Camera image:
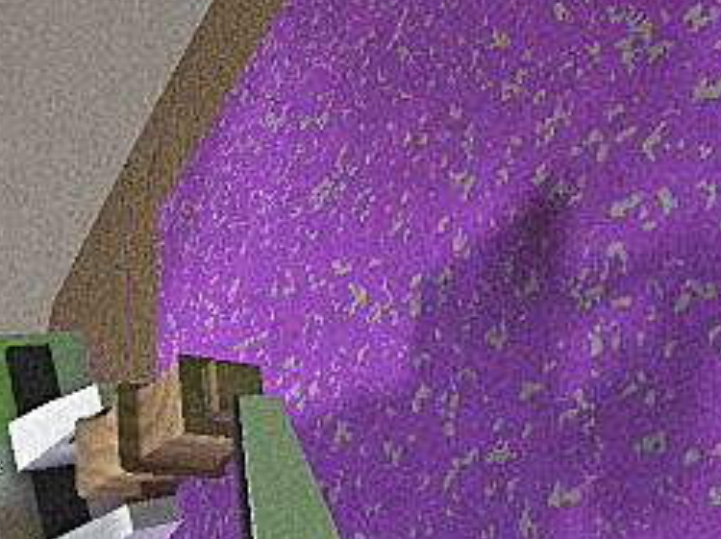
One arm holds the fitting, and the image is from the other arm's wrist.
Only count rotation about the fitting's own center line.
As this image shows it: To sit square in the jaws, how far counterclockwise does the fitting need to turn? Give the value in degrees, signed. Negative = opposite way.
+12
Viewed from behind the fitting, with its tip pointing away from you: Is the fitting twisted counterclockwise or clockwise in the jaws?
counterclockwise
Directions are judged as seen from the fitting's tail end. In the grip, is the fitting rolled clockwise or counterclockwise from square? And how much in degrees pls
12° counterclockwise
